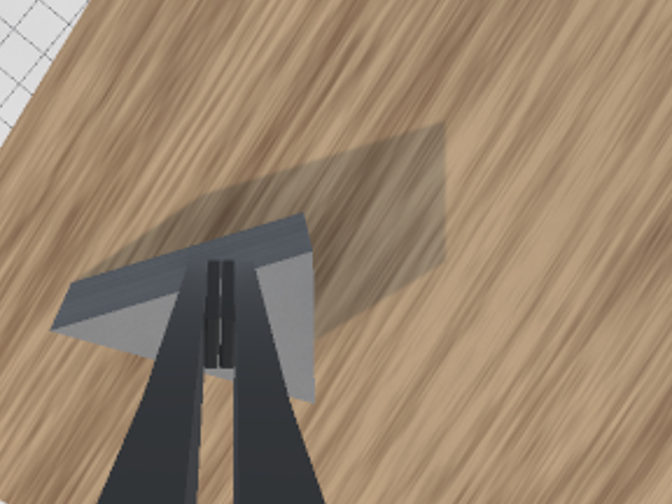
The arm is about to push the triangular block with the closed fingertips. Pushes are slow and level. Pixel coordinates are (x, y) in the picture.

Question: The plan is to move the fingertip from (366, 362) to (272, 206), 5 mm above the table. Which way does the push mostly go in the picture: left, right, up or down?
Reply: up

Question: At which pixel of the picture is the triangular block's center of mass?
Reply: (226, 303)

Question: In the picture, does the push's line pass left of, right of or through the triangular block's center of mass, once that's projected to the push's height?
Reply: Right of it

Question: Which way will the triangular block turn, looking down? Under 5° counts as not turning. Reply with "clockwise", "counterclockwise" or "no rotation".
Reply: counterclockwise
